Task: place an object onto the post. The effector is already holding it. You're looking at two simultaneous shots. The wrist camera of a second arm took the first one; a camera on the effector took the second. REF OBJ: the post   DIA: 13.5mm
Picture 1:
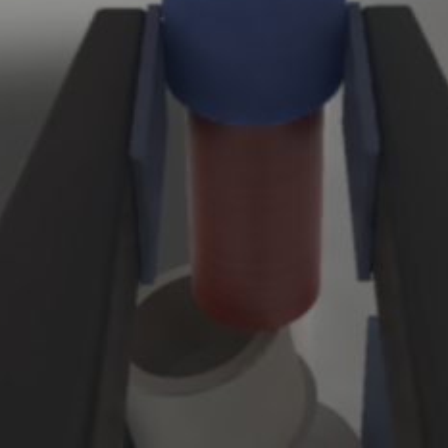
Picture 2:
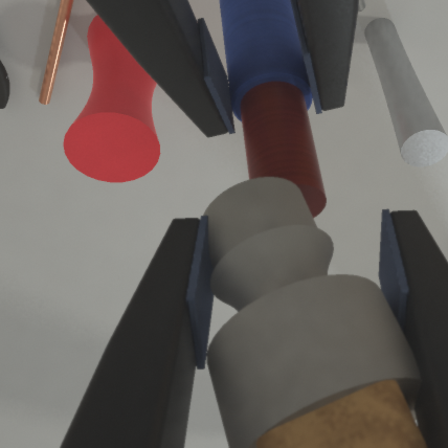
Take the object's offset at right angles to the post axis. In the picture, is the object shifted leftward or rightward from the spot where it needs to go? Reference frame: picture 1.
It's shifted leftward.
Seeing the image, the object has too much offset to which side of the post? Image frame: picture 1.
The left
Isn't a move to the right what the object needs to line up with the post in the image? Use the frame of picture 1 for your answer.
Yes
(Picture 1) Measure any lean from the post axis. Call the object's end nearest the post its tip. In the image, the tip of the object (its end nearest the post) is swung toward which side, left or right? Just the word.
left
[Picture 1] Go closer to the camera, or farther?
Farther.
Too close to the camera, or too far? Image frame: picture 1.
Too close.
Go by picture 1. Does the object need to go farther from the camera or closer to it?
Farther from the camera, by 3 mm.
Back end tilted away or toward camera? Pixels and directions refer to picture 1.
toward
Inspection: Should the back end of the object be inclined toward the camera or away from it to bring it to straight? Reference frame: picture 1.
The back end should be inclined 4° away from the camera.
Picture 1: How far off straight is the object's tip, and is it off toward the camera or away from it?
4°, away from the camera
